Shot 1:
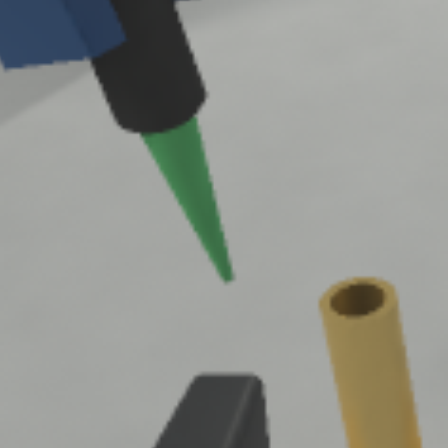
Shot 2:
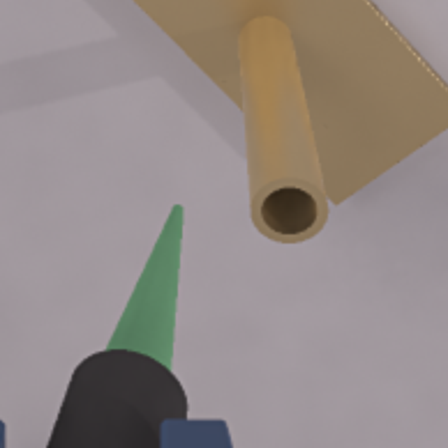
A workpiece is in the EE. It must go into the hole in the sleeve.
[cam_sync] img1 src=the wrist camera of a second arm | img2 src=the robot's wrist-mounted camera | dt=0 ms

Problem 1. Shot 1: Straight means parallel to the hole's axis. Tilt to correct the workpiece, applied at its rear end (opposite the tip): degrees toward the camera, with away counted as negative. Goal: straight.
-4.7°

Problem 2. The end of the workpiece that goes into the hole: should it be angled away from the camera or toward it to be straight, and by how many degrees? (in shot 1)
Toward the camera, 4.7°

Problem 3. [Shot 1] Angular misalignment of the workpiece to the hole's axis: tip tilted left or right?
Right

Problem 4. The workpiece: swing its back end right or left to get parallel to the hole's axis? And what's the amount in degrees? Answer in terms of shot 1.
Right, 5.5°

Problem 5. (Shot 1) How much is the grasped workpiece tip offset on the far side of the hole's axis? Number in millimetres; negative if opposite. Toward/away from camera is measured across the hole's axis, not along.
-7
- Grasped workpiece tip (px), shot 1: x=228, y=279
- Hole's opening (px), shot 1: x=358, y=299
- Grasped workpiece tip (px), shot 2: x=178, y=209
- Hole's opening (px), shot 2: x=289, y=211
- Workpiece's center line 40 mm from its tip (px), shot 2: x=129, y=393
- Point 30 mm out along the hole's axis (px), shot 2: x=305, y=325
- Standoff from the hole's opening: 16 mm
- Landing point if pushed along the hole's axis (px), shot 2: x=181, y=158
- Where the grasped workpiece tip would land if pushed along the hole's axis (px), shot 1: x=244, y=344
